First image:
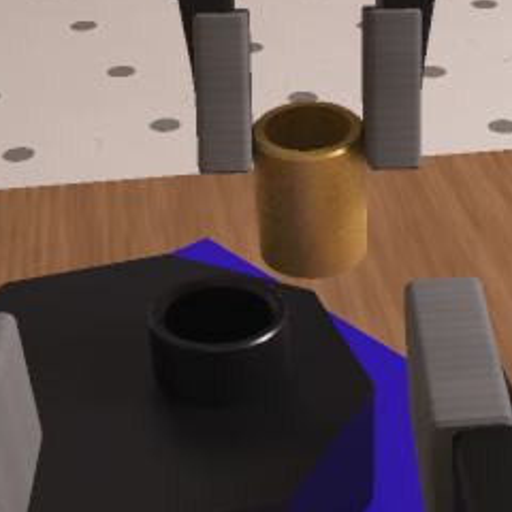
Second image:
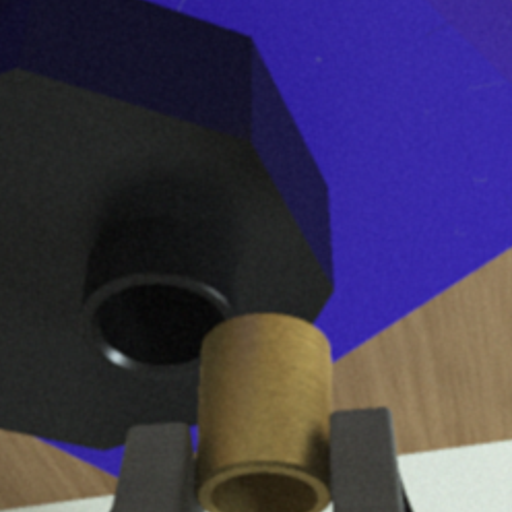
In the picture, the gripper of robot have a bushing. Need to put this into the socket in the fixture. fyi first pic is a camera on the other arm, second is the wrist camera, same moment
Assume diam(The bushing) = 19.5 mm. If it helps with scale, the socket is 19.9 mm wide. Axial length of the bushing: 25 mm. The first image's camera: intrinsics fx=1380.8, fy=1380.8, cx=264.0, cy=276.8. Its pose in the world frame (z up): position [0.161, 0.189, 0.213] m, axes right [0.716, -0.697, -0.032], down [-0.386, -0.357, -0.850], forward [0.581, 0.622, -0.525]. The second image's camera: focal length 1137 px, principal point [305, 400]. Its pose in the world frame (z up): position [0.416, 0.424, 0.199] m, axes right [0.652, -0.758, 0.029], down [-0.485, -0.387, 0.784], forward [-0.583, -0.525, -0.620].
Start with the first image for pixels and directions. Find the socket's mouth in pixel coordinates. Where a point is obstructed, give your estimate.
[217, 310]
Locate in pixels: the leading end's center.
[313, 246]
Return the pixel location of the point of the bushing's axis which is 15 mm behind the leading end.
[309, 176]
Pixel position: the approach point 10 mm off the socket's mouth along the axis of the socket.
[215, 263]
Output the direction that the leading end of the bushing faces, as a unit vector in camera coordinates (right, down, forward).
[0.06, 0.80, 0.60]
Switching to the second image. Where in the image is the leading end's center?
[266, 352]
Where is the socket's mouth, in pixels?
[159, 331]
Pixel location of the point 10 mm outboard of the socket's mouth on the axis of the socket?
[156, 379]
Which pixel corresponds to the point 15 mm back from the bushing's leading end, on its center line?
[265, 437]
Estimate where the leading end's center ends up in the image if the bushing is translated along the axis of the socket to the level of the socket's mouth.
[265, 303]
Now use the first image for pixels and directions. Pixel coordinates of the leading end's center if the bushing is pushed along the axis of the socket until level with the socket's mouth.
[314, 294]
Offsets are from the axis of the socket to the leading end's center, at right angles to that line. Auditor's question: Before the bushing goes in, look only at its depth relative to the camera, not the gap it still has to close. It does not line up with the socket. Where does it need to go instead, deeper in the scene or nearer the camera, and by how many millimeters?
Nearer the camera, 4.1 mm
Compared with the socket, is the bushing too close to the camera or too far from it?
Too far
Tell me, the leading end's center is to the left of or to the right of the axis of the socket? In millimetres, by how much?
17.8 mm right
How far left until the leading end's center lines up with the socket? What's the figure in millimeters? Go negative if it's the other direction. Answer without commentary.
+17.8
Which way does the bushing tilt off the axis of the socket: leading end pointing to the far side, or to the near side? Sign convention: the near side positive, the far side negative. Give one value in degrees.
-5
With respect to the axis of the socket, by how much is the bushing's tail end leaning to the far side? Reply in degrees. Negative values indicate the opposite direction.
-5
